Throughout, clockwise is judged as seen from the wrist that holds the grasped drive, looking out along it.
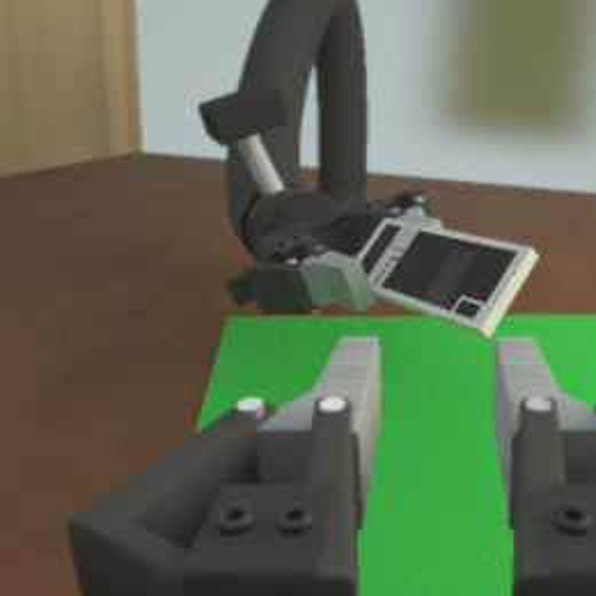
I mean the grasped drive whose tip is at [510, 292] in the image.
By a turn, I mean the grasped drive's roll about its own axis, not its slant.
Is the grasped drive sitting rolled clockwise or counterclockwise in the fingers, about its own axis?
clockwise
